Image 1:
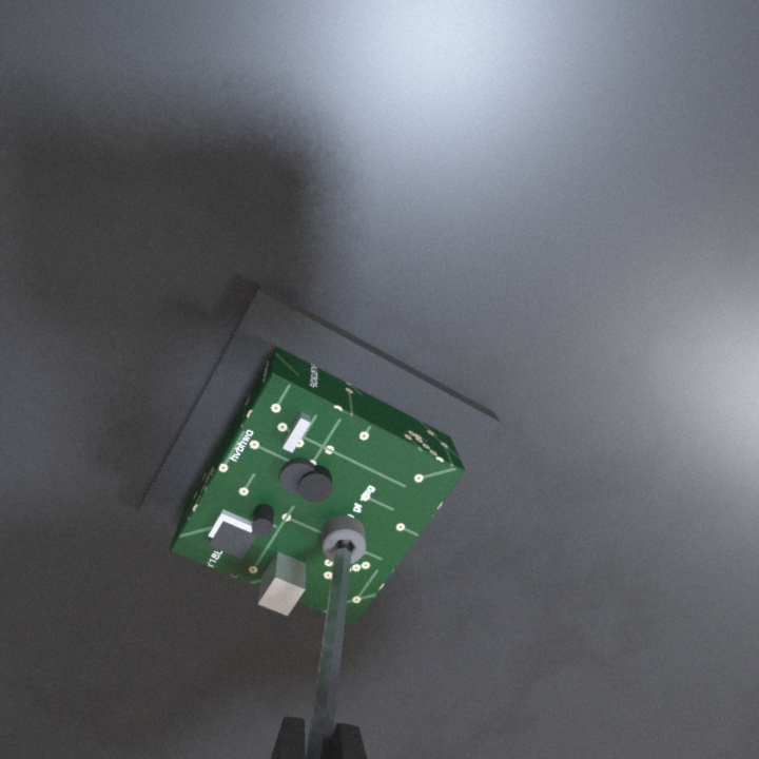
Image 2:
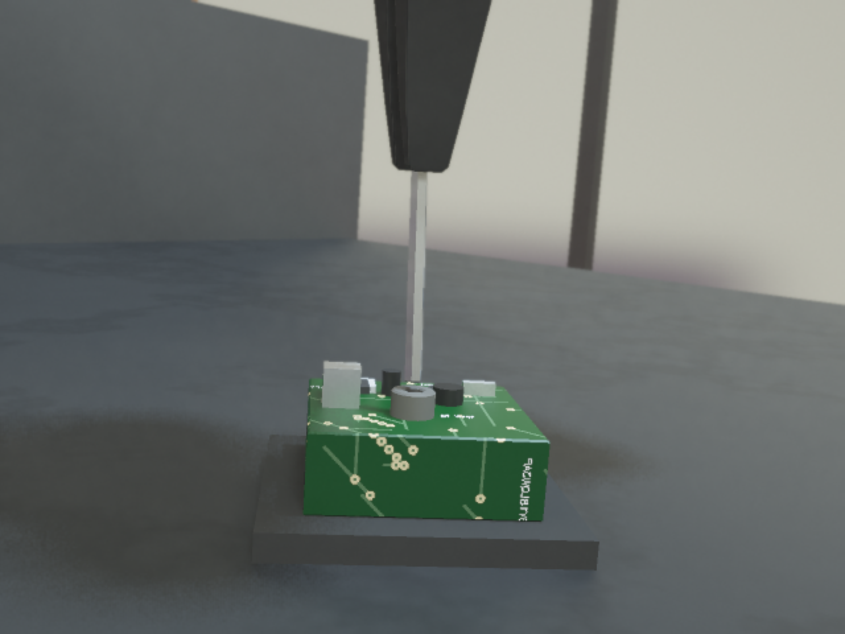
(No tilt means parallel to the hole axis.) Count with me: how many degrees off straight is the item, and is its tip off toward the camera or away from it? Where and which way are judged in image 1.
2 degrees, away from the camera.
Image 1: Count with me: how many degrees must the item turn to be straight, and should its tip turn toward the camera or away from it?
2 degrees, toward the camera.
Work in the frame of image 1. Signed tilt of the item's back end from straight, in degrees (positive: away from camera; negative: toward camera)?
-2°
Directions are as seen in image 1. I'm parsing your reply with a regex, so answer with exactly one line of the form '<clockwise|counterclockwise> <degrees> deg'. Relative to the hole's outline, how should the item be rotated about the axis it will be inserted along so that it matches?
clockwise 15 deg
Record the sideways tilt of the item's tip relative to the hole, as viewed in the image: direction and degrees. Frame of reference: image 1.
Right, 6°
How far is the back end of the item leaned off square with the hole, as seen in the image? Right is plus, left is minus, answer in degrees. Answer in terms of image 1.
-6°
